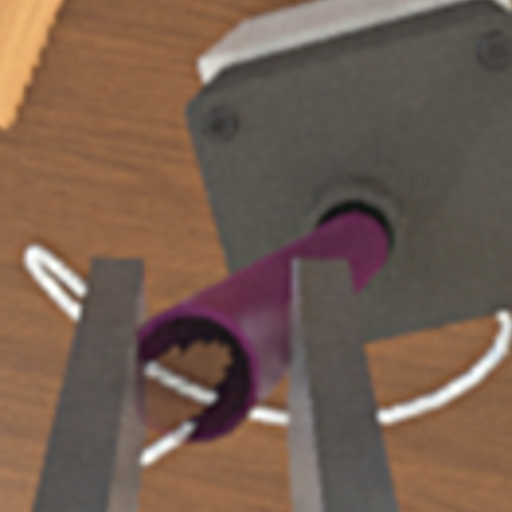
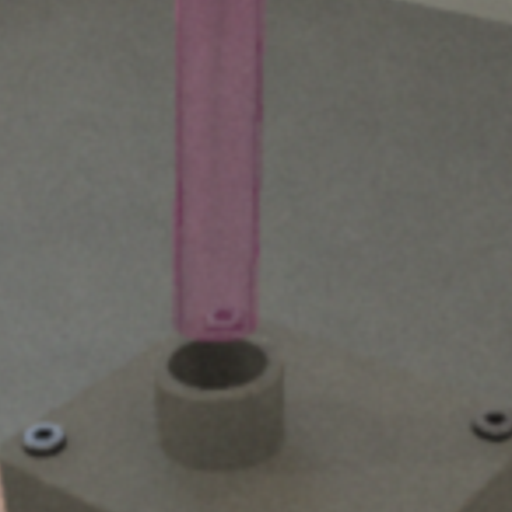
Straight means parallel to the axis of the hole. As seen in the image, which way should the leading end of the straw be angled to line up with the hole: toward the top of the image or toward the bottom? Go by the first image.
top

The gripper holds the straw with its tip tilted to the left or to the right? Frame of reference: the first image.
The tip is tilted to the right.

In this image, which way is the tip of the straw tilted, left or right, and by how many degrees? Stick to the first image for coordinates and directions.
Right, 5.8 degrees
